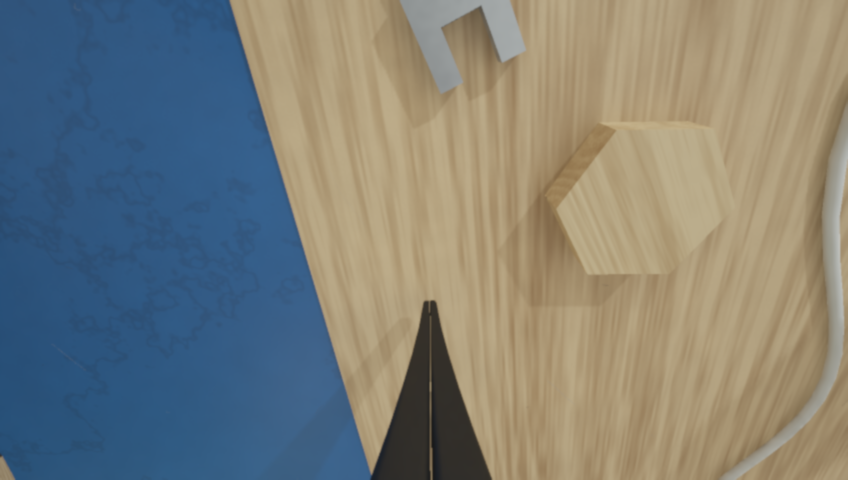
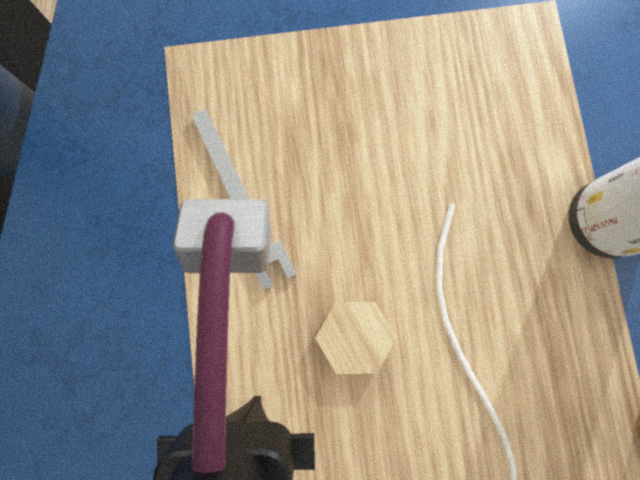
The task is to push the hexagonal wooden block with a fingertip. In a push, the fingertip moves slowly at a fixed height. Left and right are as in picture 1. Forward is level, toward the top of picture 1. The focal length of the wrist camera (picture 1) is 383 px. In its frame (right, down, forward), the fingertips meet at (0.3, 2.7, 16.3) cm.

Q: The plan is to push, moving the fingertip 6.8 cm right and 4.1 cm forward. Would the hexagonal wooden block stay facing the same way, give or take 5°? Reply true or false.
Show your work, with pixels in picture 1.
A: The push goes from (429, 303) to (609, 214).
In picture 1, it goes mostly right.
The center of mass is at (635, 200).
The push's line passes through the center of mass.
Pushing right, through the center of mass, slides it with almost no turn.
Answer: true
